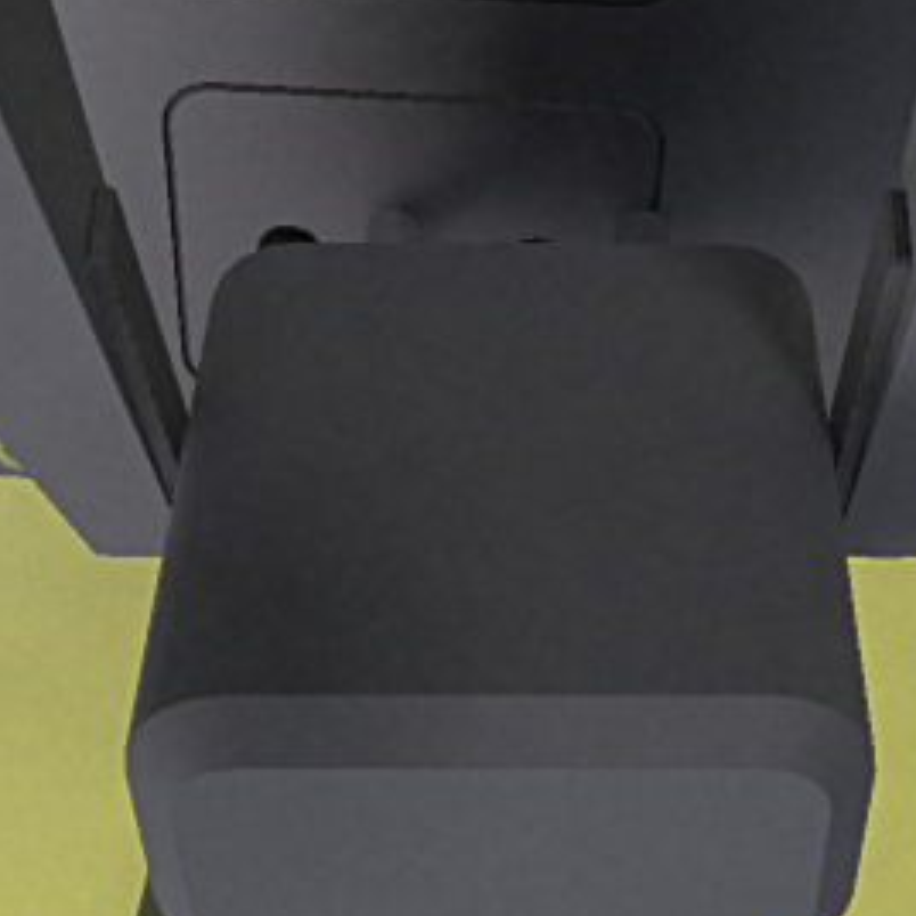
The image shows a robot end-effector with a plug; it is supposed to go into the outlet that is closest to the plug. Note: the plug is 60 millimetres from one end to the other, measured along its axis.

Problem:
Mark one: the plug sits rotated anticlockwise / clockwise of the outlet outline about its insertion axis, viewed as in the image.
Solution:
anticlockwise

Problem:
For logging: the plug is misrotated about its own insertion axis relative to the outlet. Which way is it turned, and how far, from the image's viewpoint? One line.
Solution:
counterclockwise 3 degrees

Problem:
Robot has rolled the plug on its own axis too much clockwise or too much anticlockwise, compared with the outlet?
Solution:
anticlockwise

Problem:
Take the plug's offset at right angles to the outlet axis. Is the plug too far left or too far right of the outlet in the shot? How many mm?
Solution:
Right, 8 mm

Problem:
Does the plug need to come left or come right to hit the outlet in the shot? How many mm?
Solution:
Left, 8 mm

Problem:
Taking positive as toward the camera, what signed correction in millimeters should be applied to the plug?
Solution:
-3 mm

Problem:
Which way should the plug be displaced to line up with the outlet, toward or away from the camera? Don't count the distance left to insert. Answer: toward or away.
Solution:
away

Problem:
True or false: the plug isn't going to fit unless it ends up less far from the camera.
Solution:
False
